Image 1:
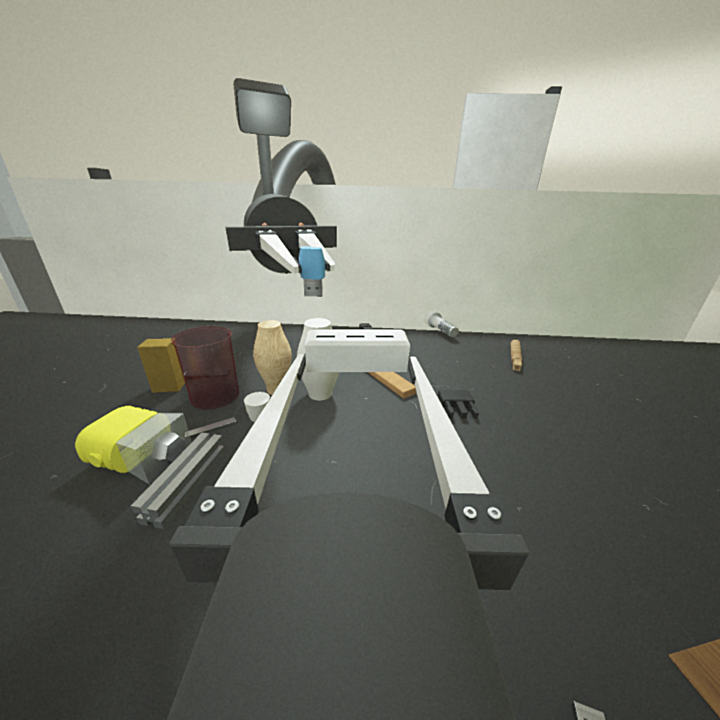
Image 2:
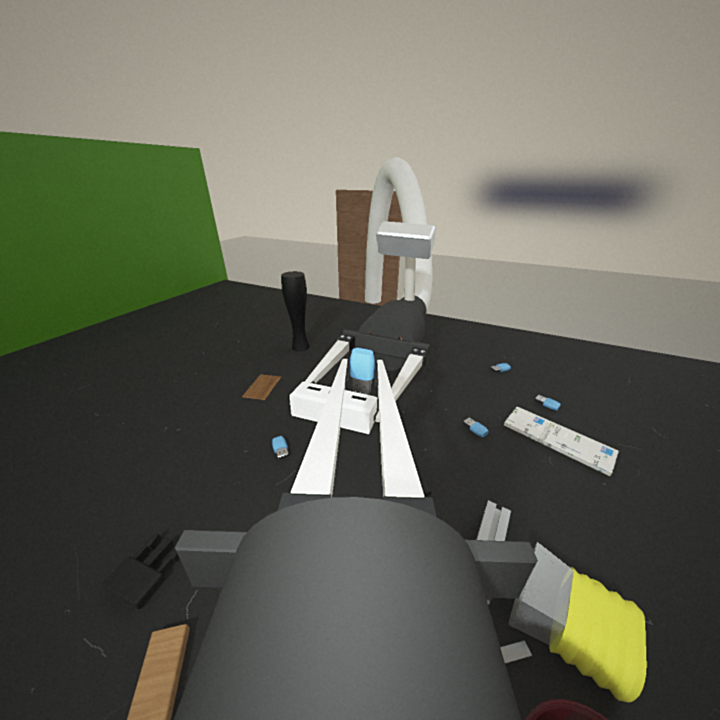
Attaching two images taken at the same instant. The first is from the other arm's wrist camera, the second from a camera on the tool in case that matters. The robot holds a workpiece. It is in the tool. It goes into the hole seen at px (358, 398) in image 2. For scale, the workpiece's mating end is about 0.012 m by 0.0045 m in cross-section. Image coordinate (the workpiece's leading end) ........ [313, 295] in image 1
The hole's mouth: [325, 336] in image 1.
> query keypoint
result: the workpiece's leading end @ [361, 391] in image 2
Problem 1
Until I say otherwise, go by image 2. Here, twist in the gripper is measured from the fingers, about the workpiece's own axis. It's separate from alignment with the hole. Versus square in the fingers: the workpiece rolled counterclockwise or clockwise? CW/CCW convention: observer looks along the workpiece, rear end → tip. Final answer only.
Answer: Clockwise
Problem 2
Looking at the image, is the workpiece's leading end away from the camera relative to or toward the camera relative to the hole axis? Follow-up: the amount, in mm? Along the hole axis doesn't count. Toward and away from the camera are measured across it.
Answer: 21.0 mm toward
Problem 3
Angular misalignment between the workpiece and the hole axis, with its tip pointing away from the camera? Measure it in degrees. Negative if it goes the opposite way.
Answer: 0
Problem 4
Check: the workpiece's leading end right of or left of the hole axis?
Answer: Right
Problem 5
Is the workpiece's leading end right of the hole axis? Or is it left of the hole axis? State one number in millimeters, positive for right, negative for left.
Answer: 1.9
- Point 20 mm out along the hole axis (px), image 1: [324, 306]
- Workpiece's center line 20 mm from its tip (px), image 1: [312, 264]
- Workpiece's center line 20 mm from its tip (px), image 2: [362, 365]
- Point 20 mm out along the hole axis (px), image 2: [359, 375]
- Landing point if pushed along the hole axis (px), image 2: [361, 415]
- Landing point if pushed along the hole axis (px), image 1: [315, 324]
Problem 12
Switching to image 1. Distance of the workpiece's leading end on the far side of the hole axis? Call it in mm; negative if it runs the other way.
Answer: 20.0
